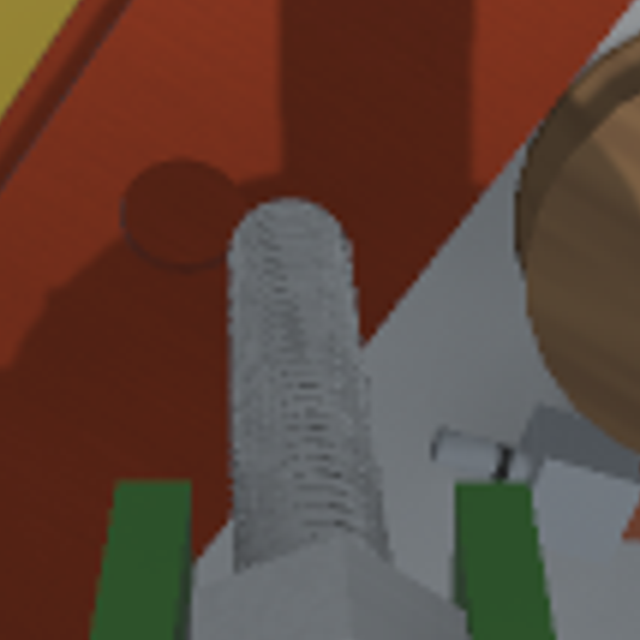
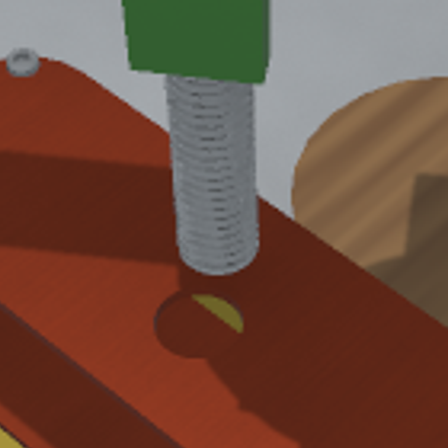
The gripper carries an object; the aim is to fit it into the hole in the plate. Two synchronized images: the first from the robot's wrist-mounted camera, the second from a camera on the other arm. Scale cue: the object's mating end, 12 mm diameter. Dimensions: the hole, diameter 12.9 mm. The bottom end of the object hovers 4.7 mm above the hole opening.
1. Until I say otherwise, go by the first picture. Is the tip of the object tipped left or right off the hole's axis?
Left

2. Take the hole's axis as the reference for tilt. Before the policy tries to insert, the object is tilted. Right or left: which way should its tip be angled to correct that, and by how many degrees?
Right, 3.0 degrees

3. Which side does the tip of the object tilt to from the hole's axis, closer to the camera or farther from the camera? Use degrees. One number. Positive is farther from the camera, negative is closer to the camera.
0.6

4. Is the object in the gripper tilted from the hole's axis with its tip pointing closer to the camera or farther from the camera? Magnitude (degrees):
Farther, 0.6°
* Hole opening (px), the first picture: x=183, y=217
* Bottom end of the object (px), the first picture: x=288, y=250
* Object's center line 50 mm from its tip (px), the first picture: x=313, y=581
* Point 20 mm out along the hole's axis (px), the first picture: x=168, y=321
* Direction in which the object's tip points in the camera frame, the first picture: [-0.05, -0.33, 0.94]
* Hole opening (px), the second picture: x=198, y=322
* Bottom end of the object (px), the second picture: x=218, y=246
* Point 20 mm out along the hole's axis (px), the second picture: x=191, y=235
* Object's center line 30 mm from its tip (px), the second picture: x=210, y=96
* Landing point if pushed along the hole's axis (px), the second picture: x=219, y=266
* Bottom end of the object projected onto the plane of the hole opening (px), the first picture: x=289, y=228

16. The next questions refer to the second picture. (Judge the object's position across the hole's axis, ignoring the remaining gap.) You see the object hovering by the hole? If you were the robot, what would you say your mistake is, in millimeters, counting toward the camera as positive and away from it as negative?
-10.0 mm

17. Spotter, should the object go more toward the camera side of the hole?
Yes

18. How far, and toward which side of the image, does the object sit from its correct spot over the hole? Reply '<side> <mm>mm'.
right 3.7mm
